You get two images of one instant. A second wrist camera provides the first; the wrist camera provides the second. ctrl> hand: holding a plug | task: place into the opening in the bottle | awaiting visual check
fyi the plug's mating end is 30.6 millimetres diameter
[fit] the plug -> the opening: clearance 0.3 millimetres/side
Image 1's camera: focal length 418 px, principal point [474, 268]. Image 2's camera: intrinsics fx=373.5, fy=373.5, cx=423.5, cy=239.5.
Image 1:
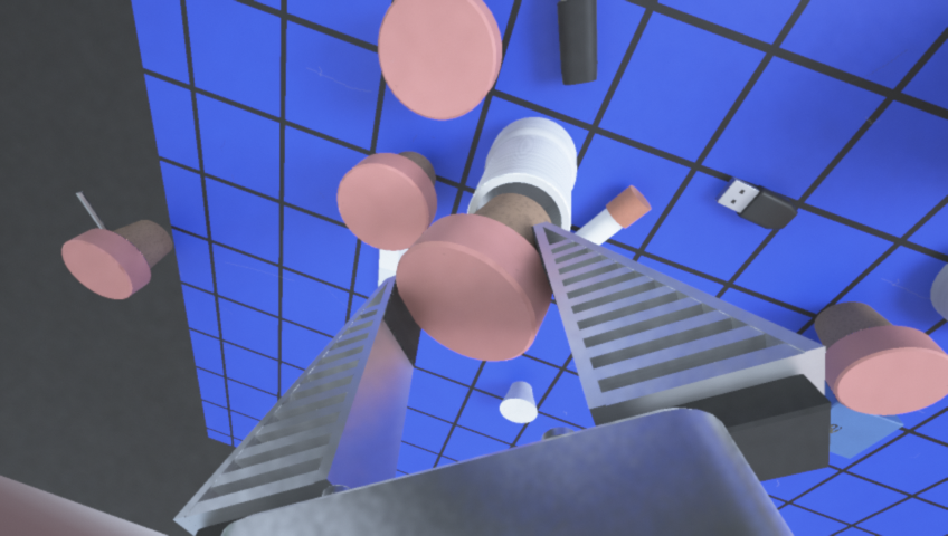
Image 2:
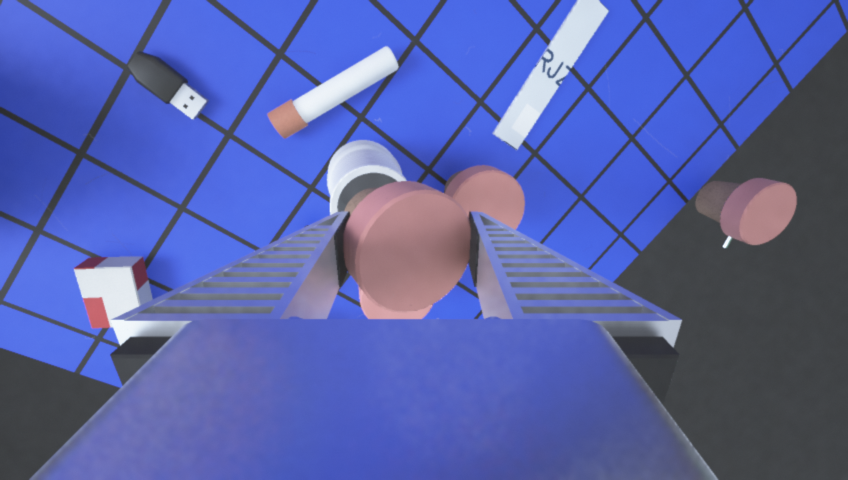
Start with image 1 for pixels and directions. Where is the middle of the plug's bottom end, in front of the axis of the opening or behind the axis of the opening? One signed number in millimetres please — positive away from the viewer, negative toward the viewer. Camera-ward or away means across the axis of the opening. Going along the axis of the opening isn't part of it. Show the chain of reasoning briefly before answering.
Image 1: leading end at [516, 226], opening at [517, 223]
Image 2: leading end at [373, 218], opening at [374, 208]
Let g be the gap along the axis, d the offset away from image 1's camera, and s the offset to the right in image 1
s ≈ 0.0 mm
In image 1 it looks 1.4 mm out along the axis: 0.47 g + 0.88 d = 1.4
In image 2 it looks 3.7 mm out along the axis: 0.31 g - 0.68 d - 0.67 s = 3.7
Solving: g = 7.1 mm, d = -2.2 mm
Answer: -2.2
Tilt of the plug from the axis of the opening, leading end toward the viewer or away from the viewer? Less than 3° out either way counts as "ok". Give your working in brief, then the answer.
Leading end at [516, 226]
30 mm back along its center line: [479, 280]
If it were straight, that would be at [504, 276]
The difference has a component of 11.8 px away from the viewer
At about 2.78 px/mm, that's 11.8 / 2.78 = 4.2 mm
Its tail end leans asin(4.2 / 30) = 8° that way, so its leading end points toward the viewer
Answer: toward
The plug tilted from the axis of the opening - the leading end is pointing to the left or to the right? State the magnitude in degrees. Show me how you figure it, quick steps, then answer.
Leading end at [516, 226]
30 mm back along its center line: [479, 280]
If it were straight, that would be at [504, 276]
The difference has a component of 23.7 px to the left
At about 3.47 px/mm, that's 23.7 / 3.47 = 6.8 mm
Its tail end leans asin(6.8 / 30) = 13° that way, so its leading end points to the right
Answer: right, 13°
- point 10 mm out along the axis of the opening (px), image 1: [514, 236]
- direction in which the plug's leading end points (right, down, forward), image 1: [0.43, -0.59, 0.68]
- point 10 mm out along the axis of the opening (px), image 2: [376, 215]
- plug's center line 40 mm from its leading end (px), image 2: [416, 252]
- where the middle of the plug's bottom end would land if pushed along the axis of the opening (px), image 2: [371, 212]
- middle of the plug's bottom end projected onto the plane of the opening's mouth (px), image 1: [518, 217]
